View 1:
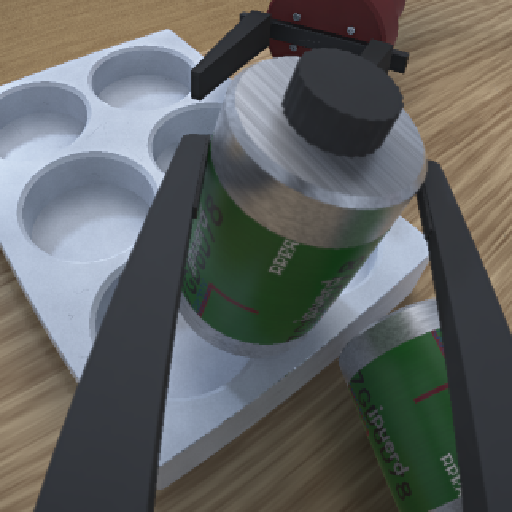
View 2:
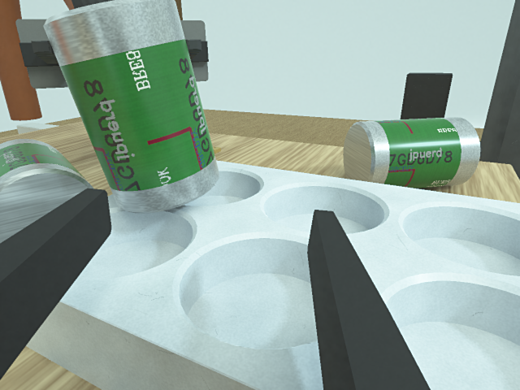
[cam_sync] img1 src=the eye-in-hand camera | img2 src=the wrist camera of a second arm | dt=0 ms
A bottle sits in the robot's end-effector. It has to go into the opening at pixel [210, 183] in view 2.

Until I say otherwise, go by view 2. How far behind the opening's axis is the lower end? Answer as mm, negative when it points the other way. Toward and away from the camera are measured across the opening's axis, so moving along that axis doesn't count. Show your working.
View 2: lower end at (170, 188), opening at (210, 183)
View 1: lower end at (246, 291), opening at (176, 319)
Let g be the gap along the axis, d the offset away from view 2's camera, and s the offset to the right in view 2
s ≈ -22.6 mm
In view 2 it looks -1.4 mm out along the axis: 0.94 g + 0.35 d + 0.02 s = -1.4
In view 1 it looks 8.4 mm out along the axis: 0.48 g - 0.82 d + 0.31 s = 8.4
Solving: g = 4.9 mm, d = -15.9 mm
Answer: -15.9
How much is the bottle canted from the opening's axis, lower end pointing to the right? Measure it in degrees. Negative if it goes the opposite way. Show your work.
Lower end at (170, 188)
50 mm back along its center line: (139, 95)
If it were straight, that would be at (158, 92)
The difference has a component of 19.9 px to the left
At about 2.15 px/mm, that's 19.9 / 2.15 = 9.3 mm
Its rear end leans asin(9.3 / 50) = 11° that way, so its lower end points to the right
Answer: 11
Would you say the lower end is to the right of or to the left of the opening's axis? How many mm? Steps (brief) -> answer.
Lower end at (170, 188), opening at (210, 183)
Gap along the axis ≈ 5.0 mm
Pushed straight in, it lands at (171, 197)
Its miss has a component of 40.0 px to the left
Scale that way ≈ 1.77 px/mm
Offset = 40.0 / 1.77 = 22.6 mm
Answer: left, 22.6 mm
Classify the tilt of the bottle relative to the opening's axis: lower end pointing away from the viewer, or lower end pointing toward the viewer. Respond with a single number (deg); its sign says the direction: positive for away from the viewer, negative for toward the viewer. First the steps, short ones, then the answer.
If it were straight, the bottle would be seen about 69° from end-on
It's seen about 69° from end-on
Its rear end leans 69 - 69 = 0°
Answer: 0
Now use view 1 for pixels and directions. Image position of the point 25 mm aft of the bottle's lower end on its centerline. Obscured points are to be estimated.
(265, 254)
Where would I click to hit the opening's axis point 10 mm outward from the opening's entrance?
(174, 305)
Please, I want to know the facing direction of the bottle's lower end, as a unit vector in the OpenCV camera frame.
[-0.34, 0.72, 0.61]
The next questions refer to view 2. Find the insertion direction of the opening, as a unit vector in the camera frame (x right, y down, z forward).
[0.02, 0.92, 0.39]
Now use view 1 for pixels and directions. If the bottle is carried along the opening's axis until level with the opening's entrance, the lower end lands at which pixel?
(245, 297)
